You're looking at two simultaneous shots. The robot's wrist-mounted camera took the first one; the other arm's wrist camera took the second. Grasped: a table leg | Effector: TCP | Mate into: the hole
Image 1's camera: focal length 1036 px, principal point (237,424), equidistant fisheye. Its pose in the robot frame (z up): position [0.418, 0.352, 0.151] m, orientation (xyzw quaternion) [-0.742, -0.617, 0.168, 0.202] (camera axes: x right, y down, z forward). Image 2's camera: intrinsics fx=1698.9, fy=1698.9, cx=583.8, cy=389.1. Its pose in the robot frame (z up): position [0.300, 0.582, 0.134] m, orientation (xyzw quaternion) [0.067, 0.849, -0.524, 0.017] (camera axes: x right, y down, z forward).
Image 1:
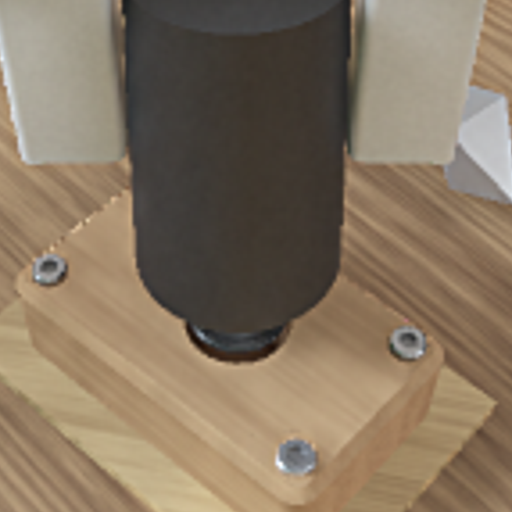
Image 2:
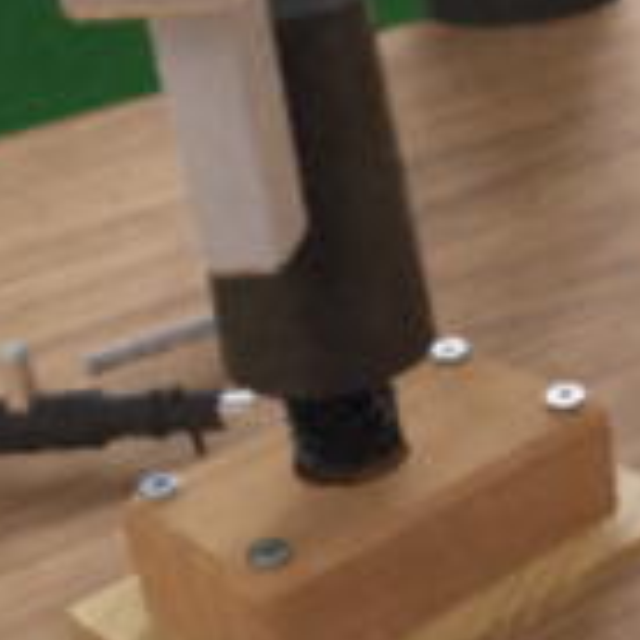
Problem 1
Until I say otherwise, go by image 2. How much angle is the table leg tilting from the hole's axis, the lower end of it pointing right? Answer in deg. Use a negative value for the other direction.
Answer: 0
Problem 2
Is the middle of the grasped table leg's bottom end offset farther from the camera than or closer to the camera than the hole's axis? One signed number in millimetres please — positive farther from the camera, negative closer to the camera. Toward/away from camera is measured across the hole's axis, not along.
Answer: -0.1
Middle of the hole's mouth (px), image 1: (238,319)
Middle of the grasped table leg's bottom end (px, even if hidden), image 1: (238,313)
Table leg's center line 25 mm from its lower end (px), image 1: (238,202)
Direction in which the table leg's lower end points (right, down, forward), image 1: [0.00, 0.51, 0.86]
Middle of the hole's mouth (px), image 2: (350,457)
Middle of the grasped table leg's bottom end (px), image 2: (349,448)
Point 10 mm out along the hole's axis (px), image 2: (339,394)
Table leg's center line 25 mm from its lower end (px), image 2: (319,284)
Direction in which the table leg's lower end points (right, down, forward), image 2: [0.10, 0.89, 0.45]
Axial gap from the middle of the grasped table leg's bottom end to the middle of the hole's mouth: 1.5 mm
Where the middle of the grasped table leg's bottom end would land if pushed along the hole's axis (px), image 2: (351,457)
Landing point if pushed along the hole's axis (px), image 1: (238,319)
